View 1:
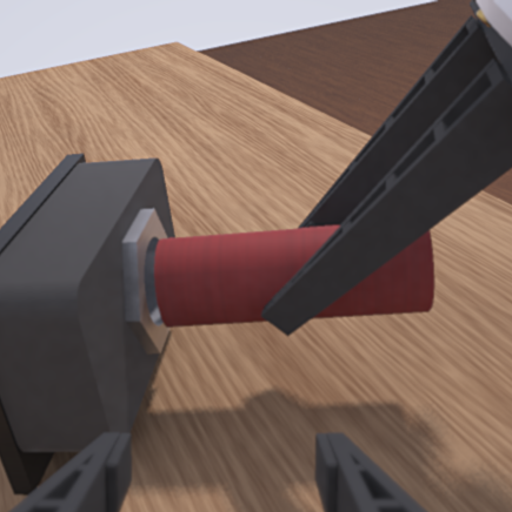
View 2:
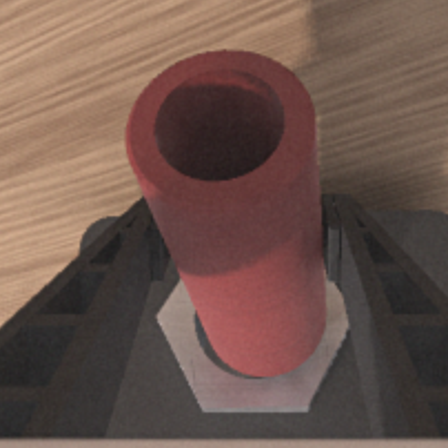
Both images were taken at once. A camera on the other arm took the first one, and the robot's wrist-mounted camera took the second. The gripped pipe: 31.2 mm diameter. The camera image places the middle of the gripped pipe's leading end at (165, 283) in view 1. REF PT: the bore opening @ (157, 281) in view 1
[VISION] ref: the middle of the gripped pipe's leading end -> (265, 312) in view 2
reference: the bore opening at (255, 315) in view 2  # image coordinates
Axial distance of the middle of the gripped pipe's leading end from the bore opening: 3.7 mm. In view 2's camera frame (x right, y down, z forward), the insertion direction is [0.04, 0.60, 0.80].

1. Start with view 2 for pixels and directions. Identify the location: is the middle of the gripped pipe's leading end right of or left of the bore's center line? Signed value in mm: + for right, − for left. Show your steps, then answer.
Tip at (265, 312), bore at (255, 315)
Gap along the axis ≈ 3.7 mm
Pushed straight in, it lands at (266, 317)
Its miss has a component of 10.6 px right
Scale that way ≈ 3.87 px/mm
Offset = 10.6 / 3.87 = 2.7 mm
=> 2.7
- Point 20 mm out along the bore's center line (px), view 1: (212, 279)
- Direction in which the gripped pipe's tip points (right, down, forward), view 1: [-0.99, 0.06, 0.13]
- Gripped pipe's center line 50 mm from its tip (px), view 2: (244, 228)
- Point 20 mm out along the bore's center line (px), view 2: (250, 286)
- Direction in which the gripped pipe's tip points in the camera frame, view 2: [0.09, 0.60, 0.80]
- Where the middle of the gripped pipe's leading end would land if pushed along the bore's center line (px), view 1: (155, 283)
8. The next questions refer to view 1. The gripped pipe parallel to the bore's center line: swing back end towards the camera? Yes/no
Yes
